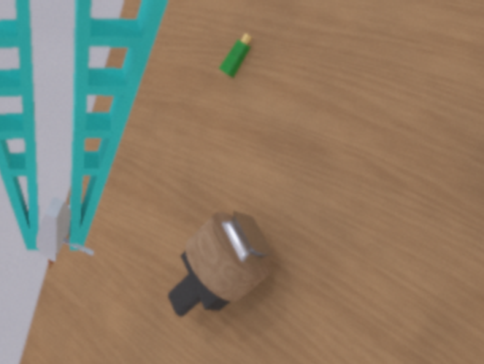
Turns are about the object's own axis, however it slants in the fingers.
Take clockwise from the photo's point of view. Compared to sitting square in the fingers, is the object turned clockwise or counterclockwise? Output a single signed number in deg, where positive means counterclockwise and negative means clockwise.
-26
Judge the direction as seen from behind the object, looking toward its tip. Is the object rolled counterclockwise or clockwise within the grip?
clockwise
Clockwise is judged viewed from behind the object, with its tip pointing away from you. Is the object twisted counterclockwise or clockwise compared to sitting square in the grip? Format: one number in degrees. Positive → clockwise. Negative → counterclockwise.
26
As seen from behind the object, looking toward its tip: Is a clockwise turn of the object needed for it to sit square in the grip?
no
